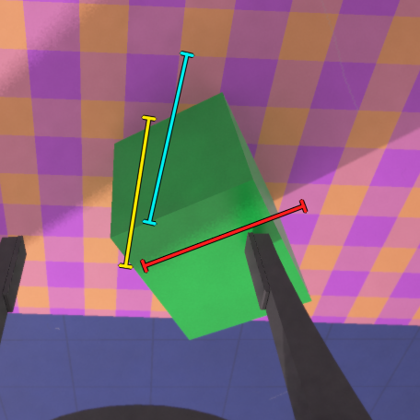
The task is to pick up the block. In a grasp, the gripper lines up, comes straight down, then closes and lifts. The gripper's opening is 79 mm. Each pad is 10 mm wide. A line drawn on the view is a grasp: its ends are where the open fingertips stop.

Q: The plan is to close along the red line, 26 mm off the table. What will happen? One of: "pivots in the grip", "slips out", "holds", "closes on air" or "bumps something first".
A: holds
